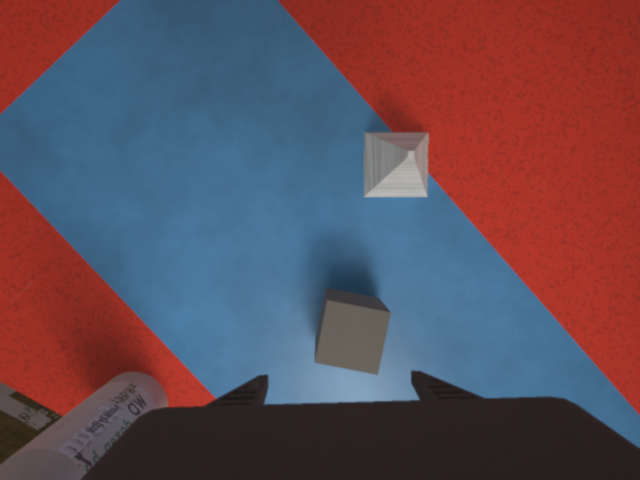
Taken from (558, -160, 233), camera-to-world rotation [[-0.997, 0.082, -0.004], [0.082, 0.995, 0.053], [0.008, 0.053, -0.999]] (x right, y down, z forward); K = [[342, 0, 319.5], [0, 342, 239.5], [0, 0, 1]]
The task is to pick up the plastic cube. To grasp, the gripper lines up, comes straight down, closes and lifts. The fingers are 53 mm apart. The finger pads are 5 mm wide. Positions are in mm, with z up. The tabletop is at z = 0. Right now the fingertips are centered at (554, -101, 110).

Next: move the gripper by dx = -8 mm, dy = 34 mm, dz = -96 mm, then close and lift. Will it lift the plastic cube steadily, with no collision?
No
